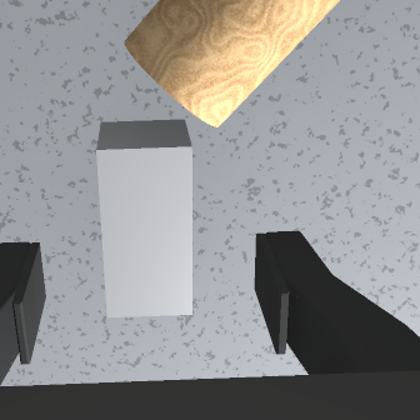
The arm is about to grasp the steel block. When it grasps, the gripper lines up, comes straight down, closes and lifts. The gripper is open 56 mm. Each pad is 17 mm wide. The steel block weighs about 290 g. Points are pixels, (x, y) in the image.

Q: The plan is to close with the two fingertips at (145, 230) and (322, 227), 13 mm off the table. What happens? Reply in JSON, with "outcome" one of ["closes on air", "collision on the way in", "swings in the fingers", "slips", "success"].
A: {"outcome": "collision on the way in"}
